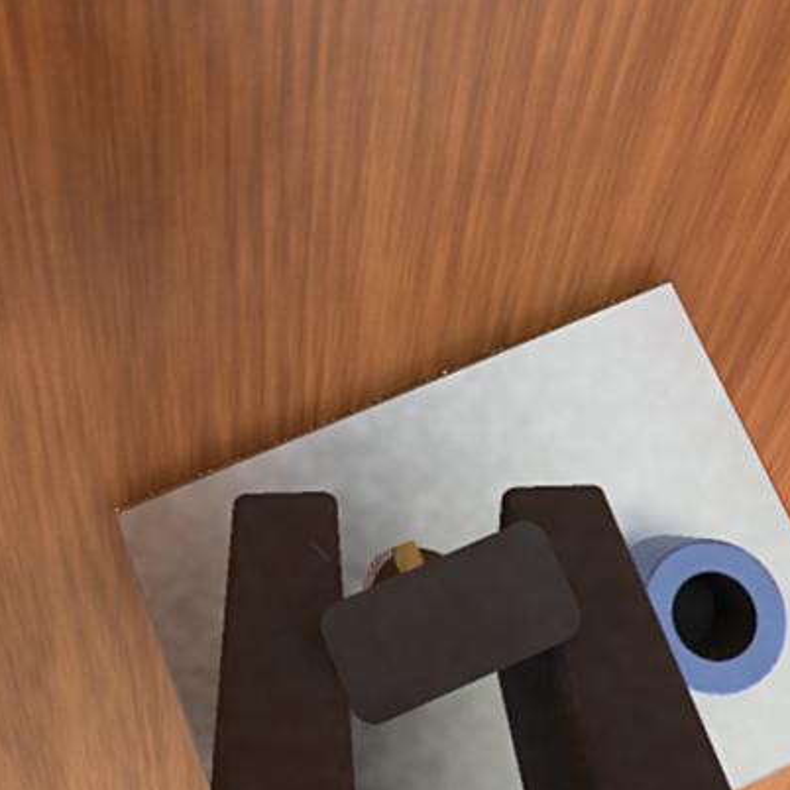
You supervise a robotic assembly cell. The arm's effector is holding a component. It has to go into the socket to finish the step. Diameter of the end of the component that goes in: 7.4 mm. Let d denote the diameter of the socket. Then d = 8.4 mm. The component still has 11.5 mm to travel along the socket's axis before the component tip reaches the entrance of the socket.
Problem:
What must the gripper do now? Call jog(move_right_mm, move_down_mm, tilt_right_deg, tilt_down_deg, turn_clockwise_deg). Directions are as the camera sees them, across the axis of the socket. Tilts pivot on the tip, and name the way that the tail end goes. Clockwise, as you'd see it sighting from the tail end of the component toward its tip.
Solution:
jog(31.1, 3.4, 1, 2, 0)
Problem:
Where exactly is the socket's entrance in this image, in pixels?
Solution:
(714, 616)
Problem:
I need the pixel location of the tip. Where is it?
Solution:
(404, 589)
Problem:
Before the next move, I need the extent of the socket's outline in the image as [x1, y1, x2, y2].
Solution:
[671, 570, 757, 662]
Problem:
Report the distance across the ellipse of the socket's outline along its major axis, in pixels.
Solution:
93 px
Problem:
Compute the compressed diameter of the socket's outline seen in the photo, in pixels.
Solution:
83 px
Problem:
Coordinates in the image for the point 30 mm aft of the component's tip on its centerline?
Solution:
(445, 617)
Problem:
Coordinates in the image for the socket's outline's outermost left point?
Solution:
(671, 616)
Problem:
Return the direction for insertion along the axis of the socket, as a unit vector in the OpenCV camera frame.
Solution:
[-0.01, 0.24, 0.97]
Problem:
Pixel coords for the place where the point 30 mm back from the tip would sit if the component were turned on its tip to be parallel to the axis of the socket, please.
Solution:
(451, 632)
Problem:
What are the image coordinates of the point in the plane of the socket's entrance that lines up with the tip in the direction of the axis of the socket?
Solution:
(393, 579)
